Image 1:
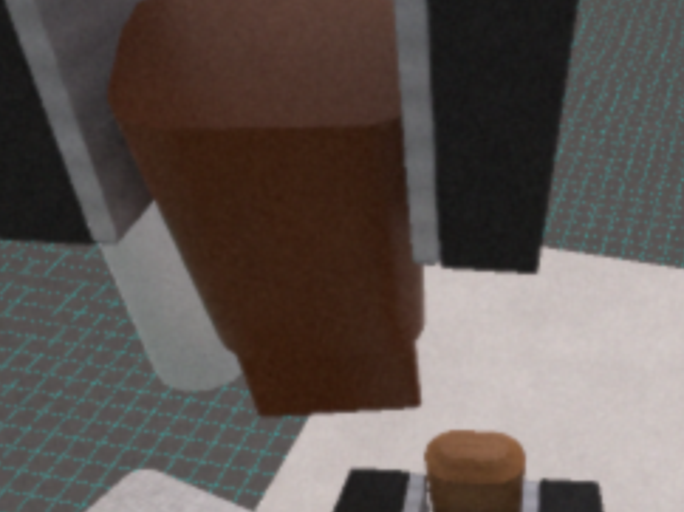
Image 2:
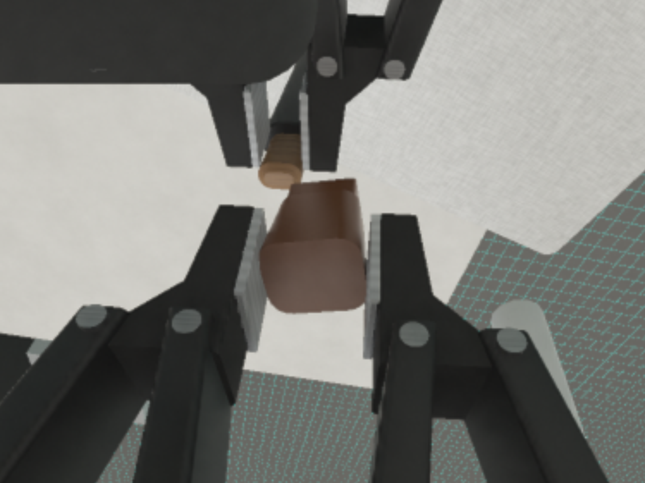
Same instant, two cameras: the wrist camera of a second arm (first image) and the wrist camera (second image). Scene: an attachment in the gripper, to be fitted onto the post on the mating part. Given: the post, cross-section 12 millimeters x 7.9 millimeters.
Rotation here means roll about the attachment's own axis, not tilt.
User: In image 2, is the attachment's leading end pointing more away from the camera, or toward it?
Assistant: Away

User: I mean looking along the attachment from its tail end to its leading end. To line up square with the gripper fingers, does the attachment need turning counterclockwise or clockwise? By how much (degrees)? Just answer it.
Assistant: 10° clockwise

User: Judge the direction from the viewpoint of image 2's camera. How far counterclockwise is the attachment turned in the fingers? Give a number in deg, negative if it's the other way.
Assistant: 10
